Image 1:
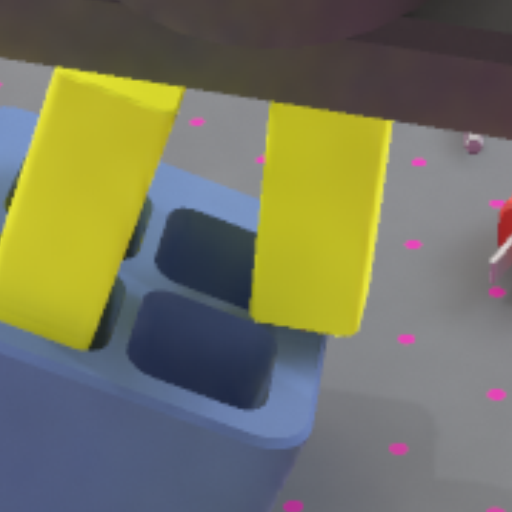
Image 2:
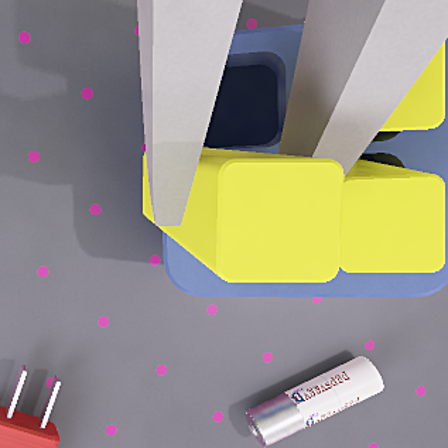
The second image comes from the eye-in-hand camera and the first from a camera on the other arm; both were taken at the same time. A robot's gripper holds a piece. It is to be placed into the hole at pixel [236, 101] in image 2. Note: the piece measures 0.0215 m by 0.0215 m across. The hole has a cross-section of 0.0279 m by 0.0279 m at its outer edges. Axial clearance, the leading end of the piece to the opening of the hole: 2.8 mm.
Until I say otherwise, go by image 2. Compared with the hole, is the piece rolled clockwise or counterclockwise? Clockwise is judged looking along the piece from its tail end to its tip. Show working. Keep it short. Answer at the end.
Across its tip, its midline runs from [177, 216] to [178, 149]
Matched to the hole, that would run from [179, 216] to [176, 149]
So it's rolled about 3° clockwise
So: clockwise

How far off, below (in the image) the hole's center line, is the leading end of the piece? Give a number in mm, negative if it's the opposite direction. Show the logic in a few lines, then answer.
Tip at [178, 183], hole at [236, 101]
Gap along the axis ≈ 2.8 mm
Pushed straight in, it lands at [178, 182]
Its miss has a component of 81.3 px down in the image
Scale that way ≈ 3.34 px/mm
Offset = 81.3 / 3.34 = 24.3 mm
So: +24.3

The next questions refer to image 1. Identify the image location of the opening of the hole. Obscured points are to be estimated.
[204, 348]

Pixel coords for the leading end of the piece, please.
[309, 302]

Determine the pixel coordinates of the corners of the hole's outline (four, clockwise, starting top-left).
[146, 282], [281, 332], [264, 418], [120, 365]

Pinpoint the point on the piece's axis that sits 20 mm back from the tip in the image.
[320, 214]

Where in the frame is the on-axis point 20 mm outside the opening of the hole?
[239, 266]

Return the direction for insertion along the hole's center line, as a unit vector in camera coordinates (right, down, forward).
[-0.34, 0.70, 0.63]

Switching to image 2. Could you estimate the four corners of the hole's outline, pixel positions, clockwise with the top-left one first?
[187, 58], [285, 49], [287, 146], [190, 151]

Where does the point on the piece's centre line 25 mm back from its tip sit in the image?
[196, 190]

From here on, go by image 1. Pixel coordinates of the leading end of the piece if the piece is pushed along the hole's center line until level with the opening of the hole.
[304, 313]

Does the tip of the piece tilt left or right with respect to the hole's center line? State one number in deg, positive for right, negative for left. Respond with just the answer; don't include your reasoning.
+15

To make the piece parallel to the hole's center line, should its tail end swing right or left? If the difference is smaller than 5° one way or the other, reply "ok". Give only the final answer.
right
